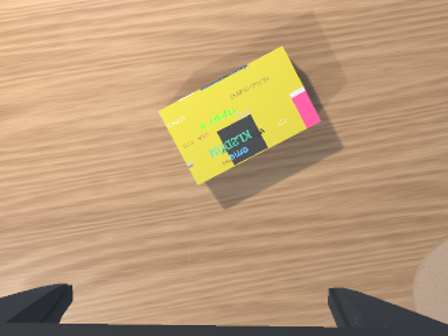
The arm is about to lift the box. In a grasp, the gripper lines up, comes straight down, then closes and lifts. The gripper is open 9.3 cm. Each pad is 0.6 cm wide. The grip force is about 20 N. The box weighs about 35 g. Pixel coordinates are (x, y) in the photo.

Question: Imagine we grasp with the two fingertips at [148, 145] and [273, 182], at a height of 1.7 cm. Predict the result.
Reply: It slips out as the fingers close.
